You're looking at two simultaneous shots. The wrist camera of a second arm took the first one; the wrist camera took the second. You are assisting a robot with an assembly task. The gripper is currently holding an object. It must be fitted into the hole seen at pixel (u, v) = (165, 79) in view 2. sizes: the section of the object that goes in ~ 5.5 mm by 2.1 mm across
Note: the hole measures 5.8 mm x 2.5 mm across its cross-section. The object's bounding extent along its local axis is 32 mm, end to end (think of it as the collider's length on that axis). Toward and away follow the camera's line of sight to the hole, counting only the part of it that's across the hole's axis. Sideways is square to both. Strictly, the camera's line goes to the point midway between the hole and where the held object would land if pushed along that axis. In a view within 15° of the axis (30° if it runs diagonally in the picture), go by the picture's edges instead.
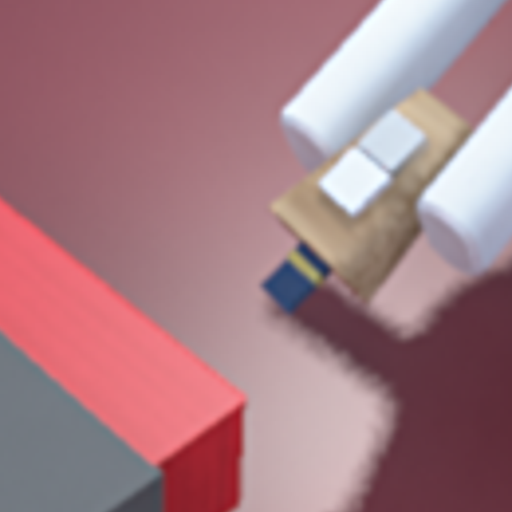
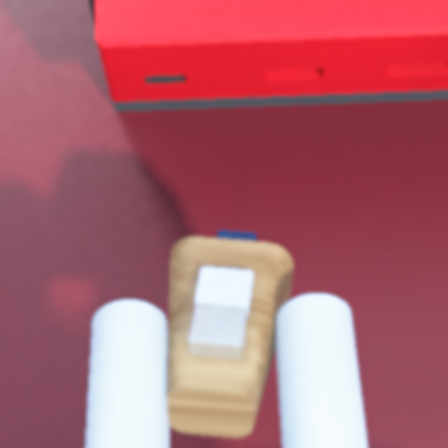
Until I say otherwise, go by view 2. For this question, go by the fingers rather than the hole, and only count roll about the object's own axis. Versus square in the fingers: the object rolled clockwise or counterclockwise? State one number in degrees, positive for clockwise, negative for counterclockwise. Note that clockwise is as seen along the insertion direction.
+2
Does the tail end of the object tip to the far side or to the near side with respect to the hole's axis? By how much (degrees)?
32° to the near side
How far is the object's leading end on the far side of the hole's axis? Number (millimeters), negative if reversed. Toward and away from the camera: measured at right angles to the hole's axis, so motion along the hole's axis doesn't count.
+4
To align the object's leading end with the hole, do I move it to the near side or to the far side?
Near side
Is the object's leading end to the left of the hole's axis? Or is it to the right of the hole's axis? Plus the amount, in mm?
9 mm right
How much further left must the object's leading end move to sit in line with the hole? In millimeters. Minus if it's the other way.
+9
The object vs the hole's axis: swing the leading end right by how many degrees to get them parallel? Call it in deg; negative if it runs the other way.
-8
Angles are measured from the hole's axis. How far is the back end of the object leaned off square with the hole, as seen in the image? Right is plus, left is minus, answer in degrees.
-8°
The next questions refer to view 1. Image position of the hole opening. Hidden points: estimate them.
[194, 417]
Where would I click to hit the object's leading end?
[273, 300]
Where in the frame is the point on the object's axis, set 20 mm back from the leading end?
[386, 186]
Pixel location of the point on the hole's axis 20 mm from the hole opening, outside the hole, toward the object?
[318, 327]
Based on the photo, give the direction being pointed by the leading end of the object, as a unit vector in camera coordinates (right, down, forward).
[-0.71, 0.71, -0.03]
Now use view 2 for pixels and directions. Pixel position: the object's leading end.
[237, 236]
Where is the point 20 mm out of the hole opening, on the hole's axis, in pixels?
[168, 216]
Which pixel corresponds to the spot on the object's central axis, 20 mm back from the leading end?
[220, 341]
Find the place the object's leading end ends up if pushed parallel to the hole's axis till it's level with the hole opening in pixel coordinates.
[231, 88]
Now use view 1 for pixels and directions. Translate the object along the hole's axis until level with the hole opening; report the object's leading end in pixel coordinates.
[140, 393]
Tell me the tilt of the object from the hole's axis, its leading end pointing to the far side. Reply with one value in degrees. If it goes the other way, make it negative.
+31
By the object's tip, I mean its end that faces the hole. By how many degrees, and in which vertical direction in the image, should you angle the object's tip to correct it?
10° up
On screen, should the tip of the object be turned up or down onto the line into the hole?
up
